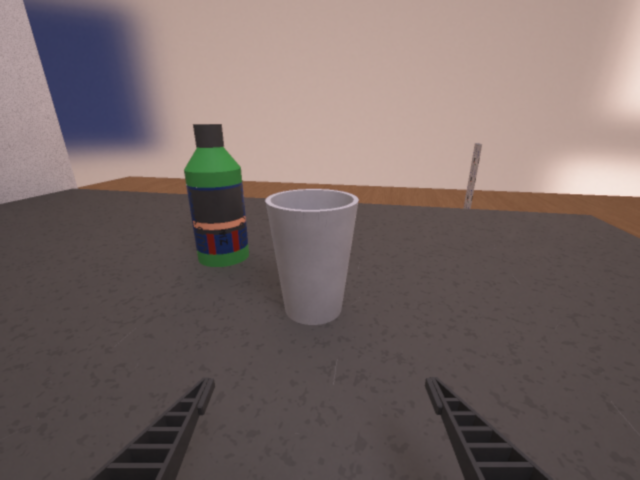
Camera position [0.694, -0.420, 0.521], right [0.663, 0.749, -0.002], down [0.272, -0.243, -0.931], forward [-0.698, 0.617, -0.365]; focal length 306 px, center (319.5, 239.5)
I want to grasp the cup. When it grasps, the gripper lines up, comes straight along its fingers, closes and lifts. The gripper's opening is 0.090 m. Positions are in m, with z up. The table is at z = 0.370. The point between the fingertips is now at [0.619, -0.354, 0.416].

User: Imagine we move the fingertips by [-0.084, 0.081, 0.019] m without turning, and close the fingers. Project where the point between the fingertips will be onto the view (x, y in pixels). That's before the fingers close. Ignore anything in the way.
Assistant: [326, 240]

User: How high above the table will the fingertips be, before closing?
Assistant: 0.066 m

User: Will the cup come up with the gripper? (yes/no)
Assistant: yes
